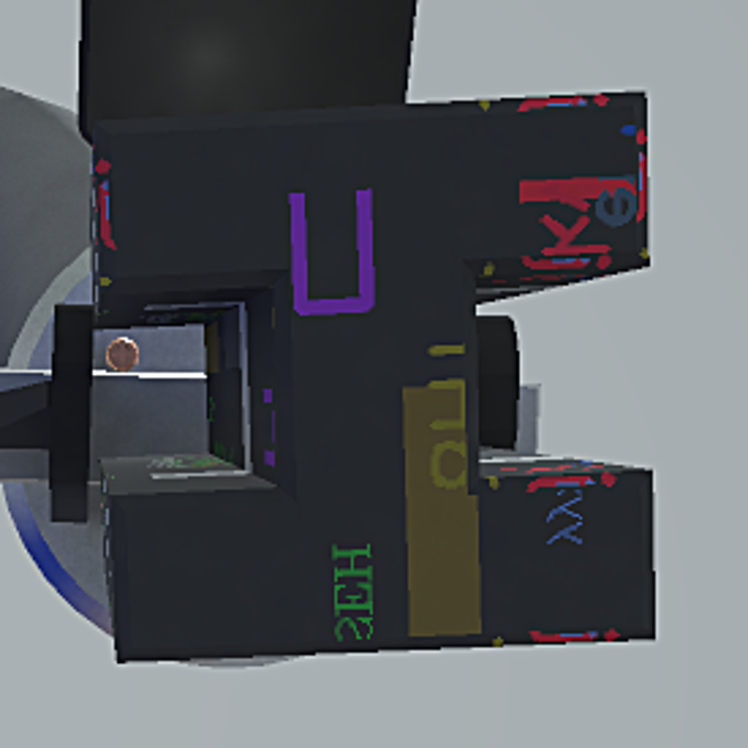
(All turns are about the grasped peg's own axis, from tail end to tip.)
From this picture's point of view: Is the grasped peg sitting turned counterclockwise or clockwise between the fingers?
counterclockwise
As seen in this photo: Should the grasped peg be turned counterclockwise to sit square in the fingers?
no
